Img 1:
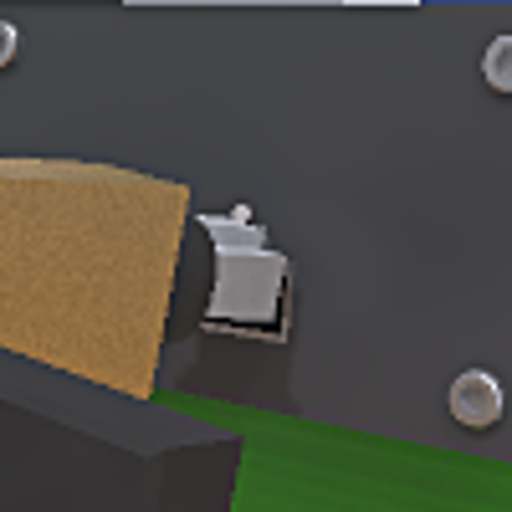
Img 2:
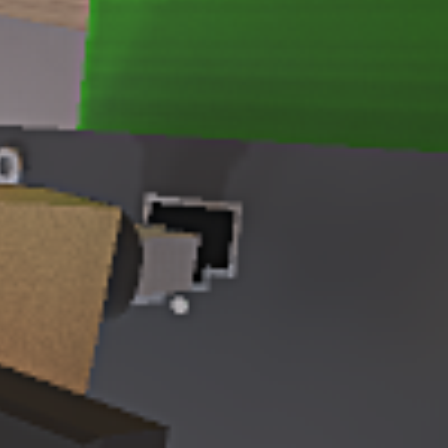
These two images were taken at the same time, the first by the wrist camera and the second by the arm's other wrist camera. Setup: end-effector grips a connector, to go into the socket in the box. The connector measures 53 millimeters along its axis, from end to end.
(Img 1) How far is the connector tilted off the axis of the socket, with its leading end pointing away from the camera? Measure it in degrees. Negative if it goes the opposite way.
0
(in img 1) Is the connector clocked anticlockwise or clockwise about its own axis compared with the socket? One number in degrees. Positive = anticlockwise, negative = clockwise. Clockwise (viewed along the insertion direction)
-7
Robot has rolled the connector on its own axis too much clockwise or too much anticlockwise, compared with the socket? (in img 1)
clockwise
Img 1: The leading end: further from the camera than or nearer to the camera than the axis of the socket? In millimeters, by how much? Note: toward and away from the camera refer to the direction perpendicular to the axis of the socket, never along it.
Nearer, 2.5 mm
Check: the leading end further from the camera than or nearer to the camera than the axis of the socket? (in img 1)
Nearer
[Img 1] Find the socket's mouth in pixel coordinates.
(236,293)
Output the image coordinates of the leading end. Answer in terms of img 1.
(235,274)
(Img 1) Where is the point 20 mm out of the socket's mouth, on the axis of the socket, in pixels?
(121,300)
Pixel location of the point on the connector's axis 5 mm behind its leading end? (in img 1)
(207,273)
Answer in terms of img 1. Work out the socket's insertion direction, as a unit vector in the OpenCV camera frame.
[0.69, -0.01, 0.72]
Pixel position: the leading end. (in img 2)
(155,252)
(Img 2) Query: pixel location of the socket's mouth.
(188,235)
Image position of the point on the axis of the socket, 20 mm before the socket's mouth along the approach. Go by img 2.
(89,229)
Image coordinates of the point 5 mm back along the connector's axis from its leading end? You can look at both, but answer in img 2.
(131,253)
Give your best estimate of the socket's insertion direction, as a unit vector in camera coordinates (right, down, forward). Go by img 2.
[0.69, 0.01, 0.72]
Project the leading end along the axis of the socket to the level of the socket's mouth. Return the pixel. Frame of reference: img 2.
(172,252)
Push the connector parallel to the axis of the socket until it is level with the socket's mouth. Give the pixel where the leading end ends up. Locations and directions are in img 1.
(254,274)
